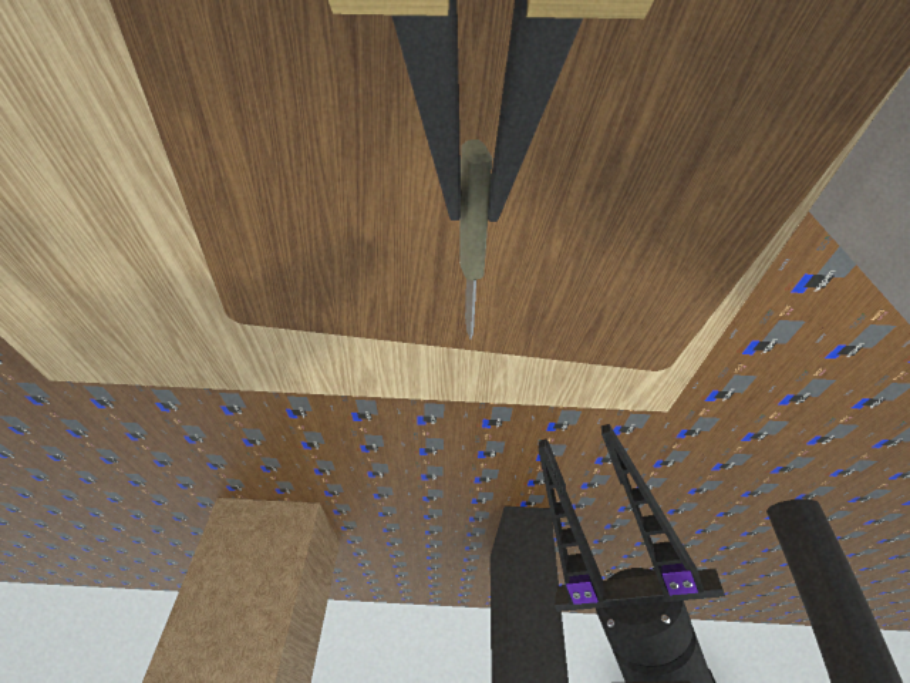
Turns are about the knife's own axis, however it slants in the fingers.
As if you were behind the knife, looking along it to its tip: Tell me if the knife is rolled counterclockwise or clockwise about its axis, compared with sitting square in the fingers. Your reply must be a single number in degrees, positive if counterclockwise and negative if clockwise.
+17
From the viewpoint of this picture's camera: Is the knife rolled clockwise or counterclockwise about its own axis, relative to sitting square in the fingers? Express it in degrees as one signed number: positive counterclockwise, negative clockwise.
+17
